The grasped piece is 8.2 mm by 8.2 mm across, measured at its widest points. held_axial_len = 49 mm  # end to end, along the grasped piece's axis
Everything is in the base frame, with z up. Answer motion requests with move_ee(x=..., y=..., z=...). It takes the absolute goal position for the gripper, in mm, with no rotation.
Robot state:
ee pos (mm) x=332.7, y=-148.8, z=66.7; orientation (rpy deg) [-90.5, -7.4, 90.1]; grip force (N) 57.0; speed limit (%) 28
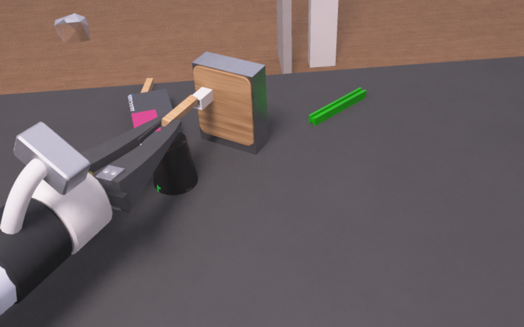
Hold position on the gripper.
move_ee(x=332.7, y=-148.8, z=66.7)
